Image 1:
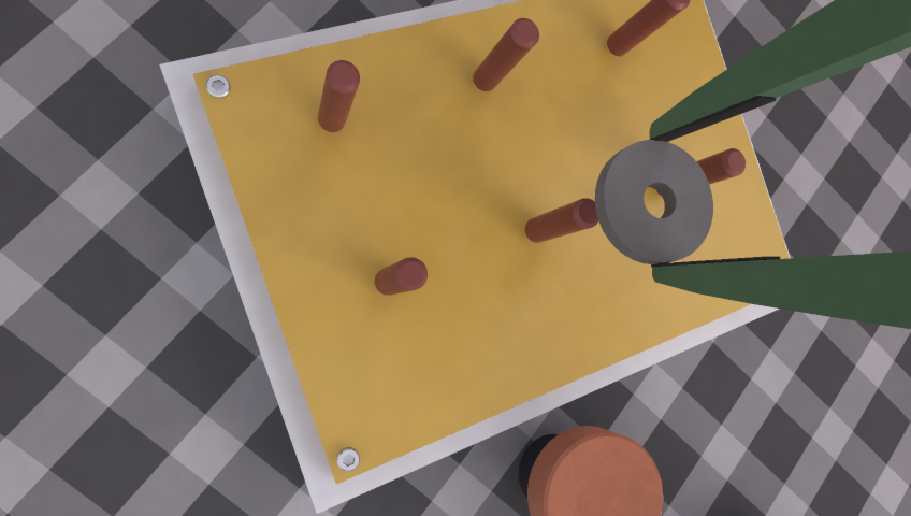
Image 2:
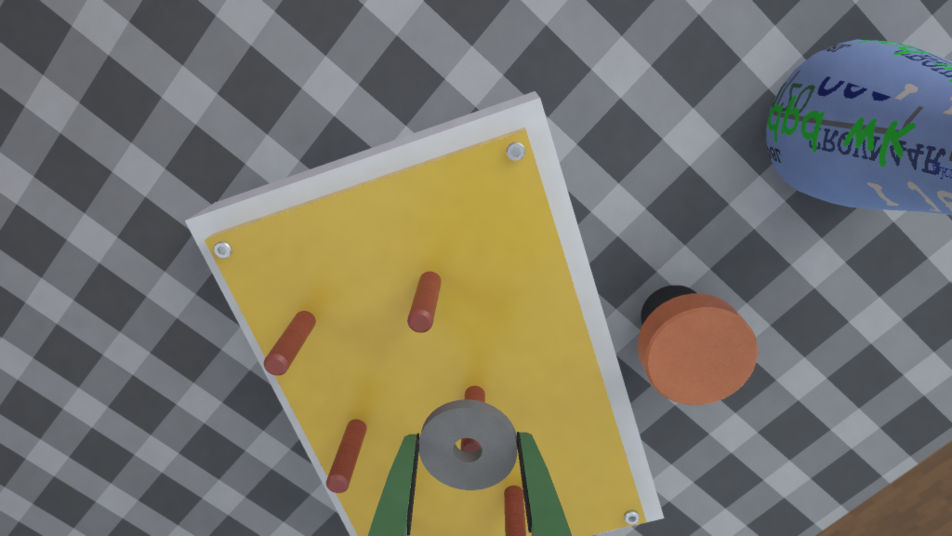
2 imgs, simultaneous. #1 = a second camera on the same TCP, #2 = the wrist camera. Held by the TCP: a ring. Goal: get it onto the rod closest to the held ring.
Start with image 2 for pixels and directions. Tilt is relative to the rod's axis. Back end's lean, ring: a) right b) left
b
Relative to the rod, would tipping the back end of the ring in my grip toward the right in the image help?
Yes
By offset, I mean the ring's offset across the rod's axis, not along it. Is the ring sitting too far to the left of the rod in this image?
Yes
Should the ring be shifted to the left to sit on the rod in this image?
No
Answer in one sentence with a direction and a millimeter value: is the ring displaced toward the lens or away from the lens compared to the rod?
It is displaced 11.6 mm toward the lens.
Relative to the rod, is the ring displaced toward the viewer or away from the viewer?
Toward the viewer
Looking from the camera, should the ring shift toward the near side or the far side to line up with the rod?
Far side
